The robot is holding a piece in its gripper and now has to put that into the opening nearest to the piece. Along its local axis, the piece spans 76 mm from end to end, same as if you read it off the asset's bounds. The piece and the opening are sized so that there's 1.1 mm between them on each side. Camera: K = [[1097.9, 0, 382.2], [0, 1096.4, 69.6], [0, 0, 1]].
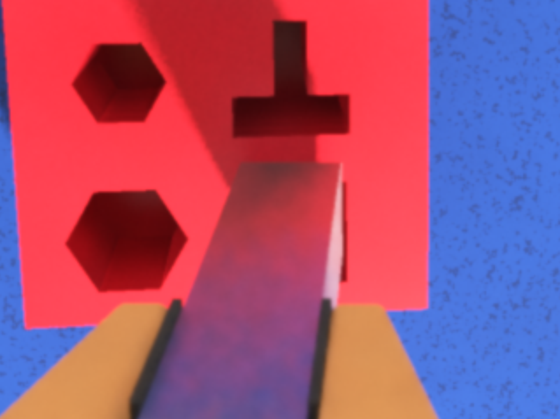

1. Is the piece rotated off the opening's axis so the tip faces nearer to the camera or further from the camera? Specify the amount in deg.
4 degrees nearer
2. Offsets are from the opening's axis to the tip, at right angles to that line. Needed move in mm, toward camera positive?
-7.5 mm
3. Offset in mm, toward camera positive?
7.5 mm
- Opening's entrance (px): (294, 234)
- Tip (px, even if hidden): (292, 206)
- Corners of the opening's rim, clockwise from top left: (238, 185), (346, 181), (347, 282), (241, 287)
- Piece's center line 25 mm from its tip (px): (275, 279)
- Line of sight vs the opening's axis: 19 degrees
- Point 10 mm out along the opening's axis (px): (296, 256)
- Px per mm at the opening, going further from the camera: 5.9
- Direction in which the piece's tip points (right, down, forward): [0.01, -0.26, 0.97]
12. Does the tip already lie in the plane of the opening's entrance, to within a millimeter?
No
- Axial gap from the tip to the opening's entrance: 8.8 mm
